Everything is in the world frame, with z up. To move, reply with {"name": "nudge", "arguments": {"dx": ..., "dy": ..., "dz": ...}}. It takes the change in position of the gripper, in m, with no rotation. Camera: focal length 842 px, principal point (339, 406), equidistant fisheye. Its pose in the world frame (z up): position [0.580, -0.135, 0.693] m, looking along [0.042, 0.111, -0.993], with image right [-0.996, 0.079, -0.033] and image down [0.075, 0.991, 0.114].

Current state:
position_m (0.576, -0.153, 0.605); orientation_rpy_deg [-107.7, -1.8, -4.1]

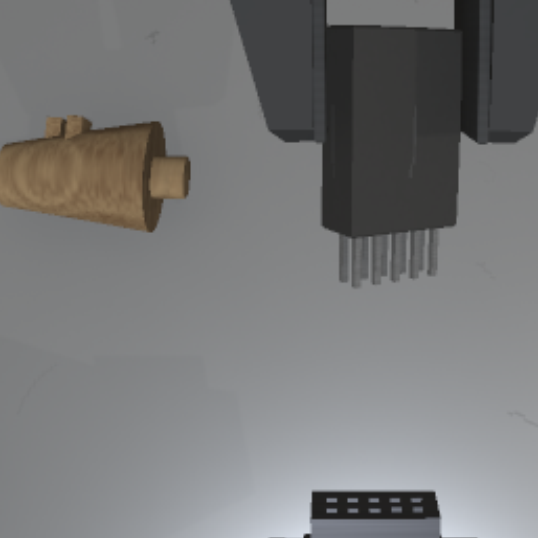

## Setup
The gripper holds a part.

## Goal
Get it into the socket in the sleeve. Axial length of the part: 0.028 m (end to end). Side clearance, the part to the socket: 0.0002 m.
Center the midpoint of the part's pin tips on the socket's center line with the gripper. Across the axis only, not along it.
{"name": "nudge", "arguments": {"dx": 0.001, "dy": 0.001, "dz": 0.004}}
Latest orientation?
[-107.7, -1.8, -4.1]
